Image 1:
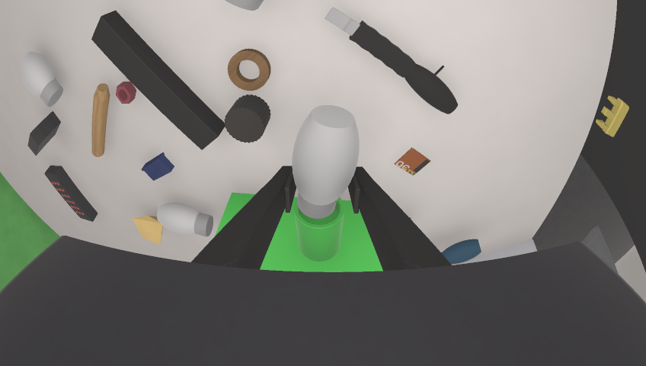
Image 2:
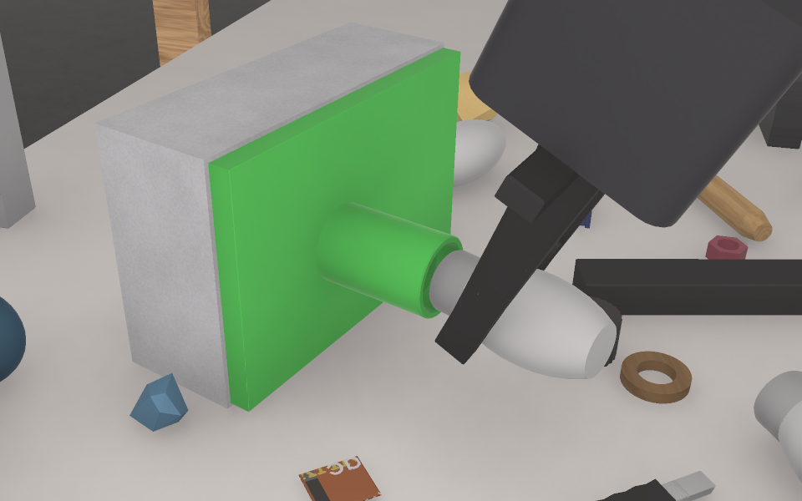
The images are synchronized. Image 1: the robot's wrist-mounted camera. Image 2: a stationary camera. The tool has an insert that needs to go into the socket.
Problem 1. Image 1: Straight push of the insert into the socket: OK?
Not yet. Swing the insert's tail end 8° left, pivoting on its tip. Move the insert 0.0014 m right and 0.0010 m to the near side. Then slide it straight in.
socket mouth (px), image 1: (319, 206)
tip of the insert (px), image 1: (316, 203)
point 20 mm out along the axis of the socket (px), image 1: (318, 179)
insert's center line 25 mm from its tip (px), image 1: (323, 167)
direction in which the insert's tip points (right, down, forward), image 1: [-0.14, 0.68, 0.72]
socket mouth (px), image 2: (442, 277)
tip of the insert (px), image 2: (448, 279)
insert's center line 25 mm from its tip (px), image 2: (519, 312)
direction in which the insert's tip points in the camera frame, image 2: [-0.76, -0.35, 0.54]
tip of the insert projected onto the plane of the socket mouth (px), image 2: (444, 277)
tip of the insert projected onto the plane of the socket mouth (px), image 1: (316, 205)

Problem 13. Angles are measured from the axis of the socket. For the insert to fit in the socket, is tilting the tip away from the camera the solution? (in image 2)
No

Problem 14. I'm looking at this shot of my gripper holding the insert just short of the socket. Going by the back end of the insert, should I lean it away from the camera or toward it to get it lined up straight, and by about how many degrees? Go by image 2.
Away from the camera, 6°
